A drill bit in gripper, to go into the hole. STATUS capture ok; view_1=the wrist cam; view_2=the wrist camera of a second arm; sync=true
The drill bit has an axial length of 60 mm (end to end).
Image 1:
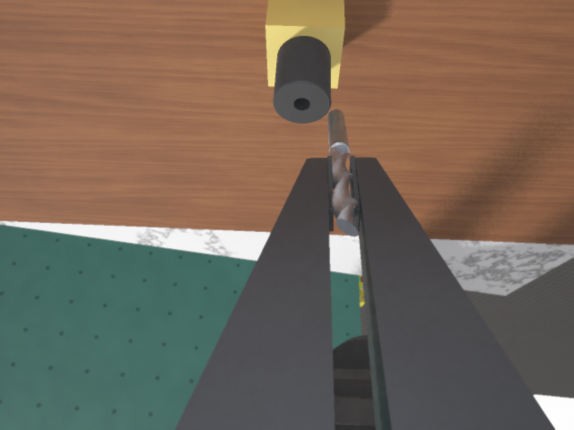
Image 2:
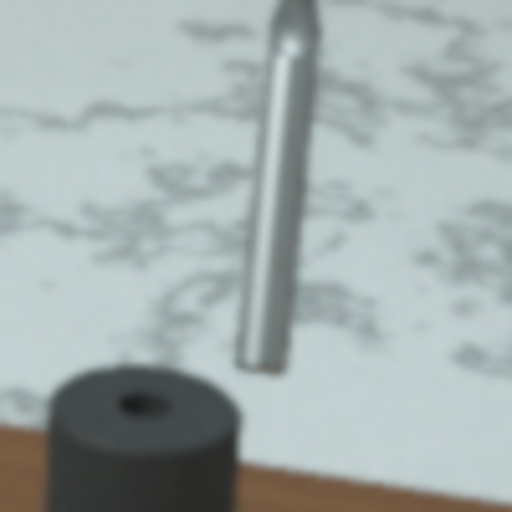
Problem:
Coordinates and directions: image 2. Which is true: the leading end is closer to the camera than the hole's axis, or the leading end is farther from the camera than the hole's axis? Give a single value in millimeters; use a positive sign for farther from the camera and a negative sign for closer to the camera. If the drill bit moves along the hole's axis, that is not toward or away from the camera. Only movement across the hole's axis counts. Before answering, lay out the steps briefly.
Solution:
Image 2: leading end at (260, 373), hole at (145, 405)
Image 1: leading end at (335, 116), hole at (301, 104)
Let g be the gap along the axis, d the offset away from image 2's camera, and s the offset to the right in image 2
s ≈ 9.4 mm
In image 2 it looks 3.3 mm out along the axis: 0.89 g + 0.45 d - 0.01 s = 3.3
In image 1 it looks 3.1 mm out along the axis: 0.7 g - 0.71 d - 0.11 s = 3.1
Solving: g = 4.5 mm, d = -1.4 mm
Answer: -1.4

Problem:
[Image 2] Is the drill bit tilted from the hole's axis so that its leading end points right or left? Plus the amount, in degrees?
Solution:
Left, 3°

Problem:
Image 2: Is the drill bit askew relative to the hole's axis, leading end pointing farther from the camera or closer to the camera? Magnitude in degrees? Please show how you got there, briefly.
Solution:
If it were straight, the drill bit would be seen about 64° from end-on
It's seen about 93° from end-on
Its tail end leans 93 - 64 = 29° farther from the camera, so its leading end points closer to the camera
Answer: Closer, 29°
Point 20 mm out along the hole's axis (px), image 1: (299, 159)
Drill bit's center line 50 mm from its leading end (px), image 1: (344, 199)
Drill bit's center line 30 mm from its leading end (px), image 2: (296, 21)
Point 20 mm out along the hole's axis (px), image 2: (155, 187)
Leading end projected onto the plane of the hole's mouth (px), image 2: (257, 421)
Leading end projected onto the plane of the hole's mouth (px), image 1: (335, 105)
